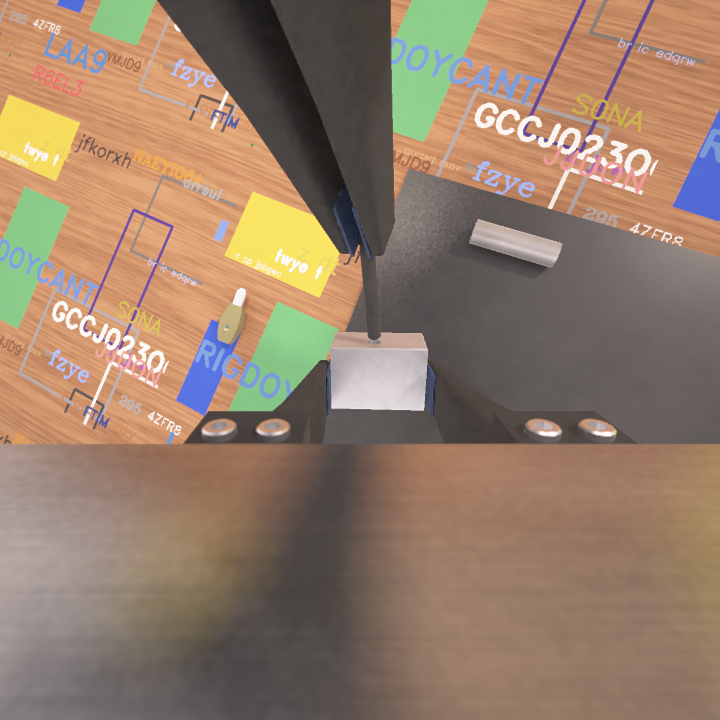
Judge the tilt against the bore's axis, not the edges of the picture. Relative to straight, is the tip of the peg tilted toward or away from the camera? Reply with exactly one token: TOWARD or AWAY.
AWAY

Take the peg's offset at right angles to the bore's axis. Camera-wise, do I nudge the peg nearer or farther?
farther

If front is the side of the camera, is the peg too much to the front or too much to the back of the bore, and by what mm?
Too much to the front, 2 mm.

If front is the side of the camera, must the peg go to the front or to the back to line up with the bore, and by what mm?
To the back, 2 mm.

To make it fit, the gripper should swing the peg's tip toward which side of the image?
Left

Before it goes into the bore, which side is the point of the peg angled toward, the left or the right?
It's angled toward the right.
